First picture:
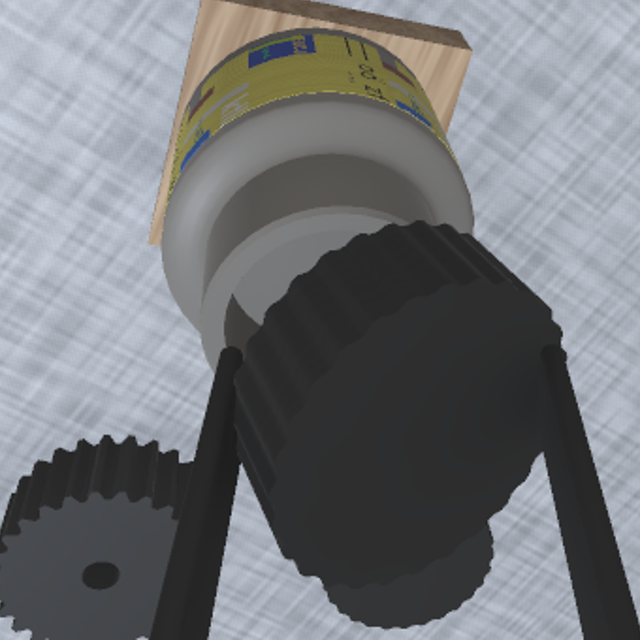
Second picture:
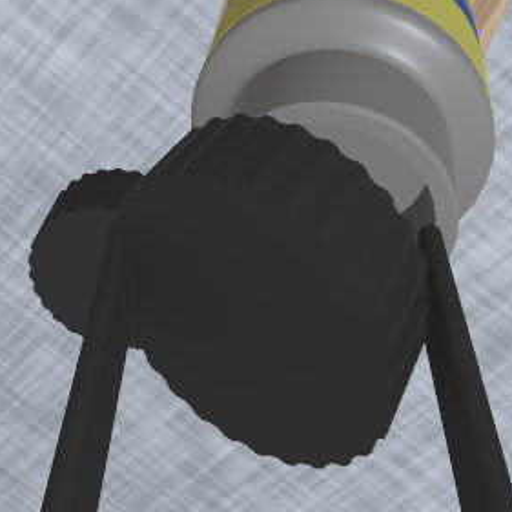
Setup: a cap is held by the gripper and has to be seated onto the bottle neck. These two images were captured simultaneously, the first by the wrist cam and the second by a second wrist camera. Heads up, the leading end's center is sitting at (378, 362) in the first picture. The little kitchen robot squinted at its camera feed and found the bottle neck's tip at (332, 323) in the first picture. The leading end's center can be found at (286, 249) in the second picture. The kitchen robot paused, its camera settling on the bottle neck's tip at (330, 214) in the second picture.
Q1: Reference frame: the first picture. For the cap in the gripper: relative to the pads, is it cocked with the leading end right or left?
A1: Left
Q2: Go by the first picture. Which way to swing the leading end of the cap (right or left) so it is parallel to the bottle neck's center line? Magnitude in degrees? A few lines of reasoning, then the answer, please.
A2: Leading end at (378, 362)
10 mm back along its center line: (414, 411)
If it were straight, that would be at (389, 418)
The difference has a component of 25.7 px right
At about 7.56 px/mm, that's 25.7 / 7.56 = 3.4 mm
Its tail end leans asin(3.4 / 10) = 20° that way, so its leading end points left
=> 20° right
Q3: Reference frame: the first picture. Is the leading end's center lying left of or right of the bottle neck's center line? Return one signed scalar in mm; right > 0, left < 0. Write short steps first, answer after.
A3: Leading end at (378, 362), bottle neck at (332, 323)
Gap along the axis ≈ 8.6 mm
Pushed straight on, it lands at (370, 321)
Its miss has a component of 38.0 px right
Scale that way ≈ 6.59 px/mm
Offset = 38.0 / 6.59 = 5.8 mm
=> +5.8
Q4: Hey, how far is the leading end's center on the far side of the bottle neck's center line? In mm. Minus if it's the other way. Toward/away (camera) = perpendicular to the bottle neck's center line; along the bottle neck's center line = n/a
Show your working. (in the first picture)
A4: The first picture: leading end at (378, 362), bottle neck at (332, 323)
The second picture: leading end at (286, 249), bottle neck at (330, 214)
Let g be the gap along the axis, d the offset away from the first picture's camera, and s the offset to the right in the first picture
s ≈ 5.8 mm
In the first picture it looks 6.2 mm out along the axis: 0.65 g + 0.76 d - 0.02 s = 6.2
In the second picture it looks 5.7 mm out along the axis: 0.66 g - 0.74 d + 0.14 s = 5.7
Solving: g = 8.5 mm, d = 1.0 mm
=> +1.0
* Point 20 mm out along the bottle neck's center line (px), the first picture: (346, 430)
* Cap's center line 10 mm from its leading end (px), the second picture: (253, 298)
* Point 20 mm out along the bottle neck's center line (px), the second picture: (319, 320)
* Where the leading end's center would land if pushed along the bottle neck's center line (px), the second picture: (293, 208)
